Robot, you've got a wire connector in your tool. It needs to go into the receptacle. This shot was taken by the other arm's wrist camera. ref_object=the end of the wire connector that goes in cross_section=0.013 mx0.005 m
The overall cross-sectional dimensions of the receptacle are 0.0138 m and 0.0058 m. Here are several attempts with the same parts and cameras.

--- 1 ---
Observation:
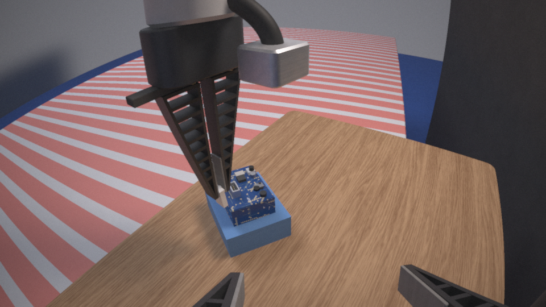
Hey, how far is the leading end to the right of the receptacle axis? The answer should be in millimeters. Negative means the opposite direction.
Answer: -14.4

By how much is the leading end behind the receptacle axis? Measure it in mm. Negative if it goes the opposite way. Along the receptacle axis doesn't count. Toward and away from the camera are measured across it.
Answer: -27.5

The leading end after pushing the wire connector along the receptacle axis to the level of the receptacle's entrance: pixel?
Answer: [222, 206]

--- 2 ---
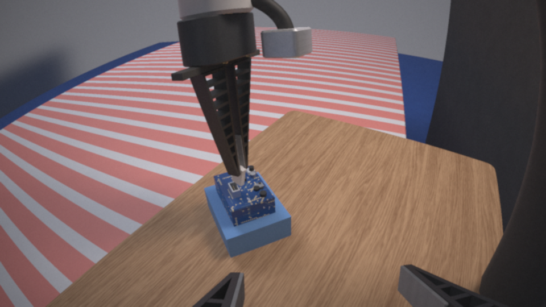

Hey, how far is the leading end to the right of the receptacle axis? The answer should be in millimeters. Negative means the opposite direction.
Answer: 4.9

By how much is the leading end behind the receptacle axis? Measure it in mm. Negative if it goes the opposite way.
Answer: 3.6

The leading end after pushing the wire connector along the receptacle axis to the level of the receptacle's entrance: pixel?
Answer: [238, 183]

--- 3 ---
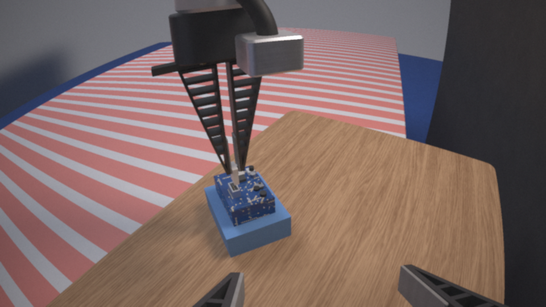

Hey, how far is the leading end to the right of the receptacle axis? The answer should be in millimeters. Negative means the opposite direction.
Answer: 2.3

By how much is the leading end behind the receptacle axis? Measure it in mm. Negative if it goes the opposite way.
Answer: -1.9

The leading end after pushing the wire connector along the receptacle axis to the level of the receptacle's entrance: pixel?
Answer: [236, 187]

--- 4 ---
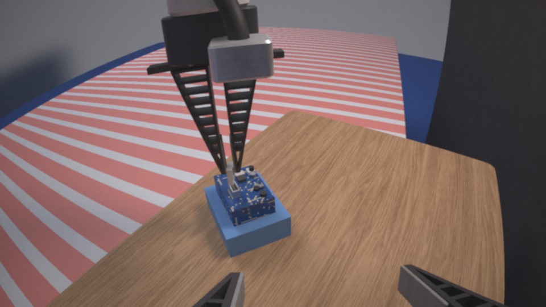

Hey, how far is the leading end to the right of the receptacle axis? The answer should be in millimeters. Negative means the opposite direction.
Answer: -1.5

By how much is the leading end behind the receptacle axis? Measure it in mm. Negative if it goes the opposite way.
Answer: -0.4

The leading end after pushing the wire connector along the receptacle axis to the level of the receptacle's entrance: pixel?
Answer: [232, 186]

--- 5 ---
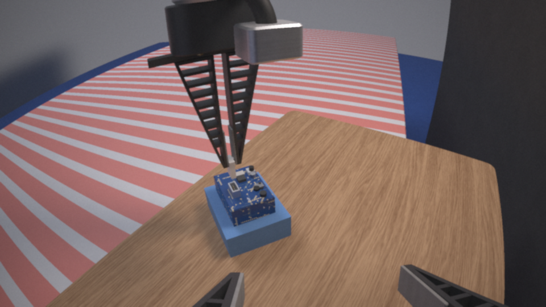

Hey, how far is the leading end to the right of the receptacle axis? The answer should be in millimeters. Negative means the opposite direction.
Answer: 0.0

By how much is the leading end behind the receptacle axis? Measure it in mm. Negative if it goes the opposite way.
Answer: 0.0

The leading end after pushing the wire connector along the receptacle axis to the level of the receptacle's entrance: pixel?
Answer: [233, 186]

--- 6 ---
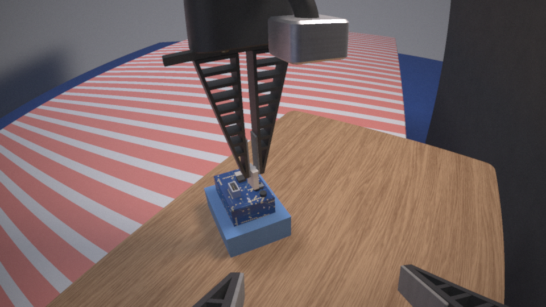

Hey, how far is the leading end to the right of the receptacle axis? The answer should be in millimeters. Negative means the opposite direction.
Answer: 19.3

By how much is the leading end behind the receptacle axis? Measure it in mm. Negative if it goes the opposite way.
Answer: -27.6

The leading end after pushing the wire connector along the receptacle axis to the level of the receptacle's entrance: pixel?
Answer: [255, 201]

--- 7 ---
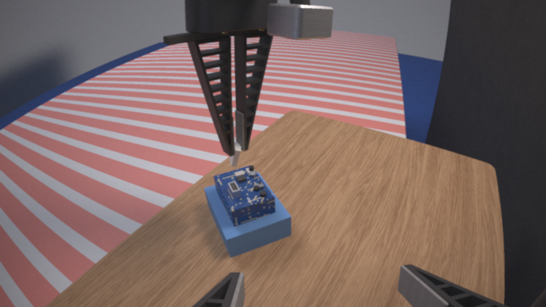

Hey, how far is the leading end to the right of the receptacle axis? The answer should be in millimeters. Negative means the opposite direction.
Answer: 2.3

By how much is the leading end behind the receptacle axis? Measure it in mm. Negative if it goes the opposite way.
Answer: 0.6

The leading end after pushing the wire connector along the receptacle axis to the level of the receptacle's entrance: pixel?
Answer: [235, 185]

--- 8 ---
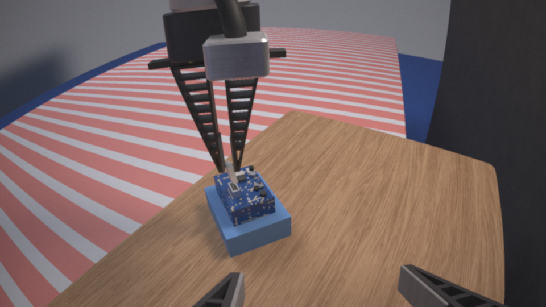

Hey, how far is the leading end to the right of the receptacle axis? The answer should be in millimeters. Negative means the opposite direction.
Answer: 1.1

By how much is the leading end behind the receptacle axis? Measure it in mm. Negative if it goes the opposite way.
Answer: -3.4

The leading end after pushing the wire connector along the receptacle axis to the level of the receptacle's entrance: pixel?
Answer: [235, 188]
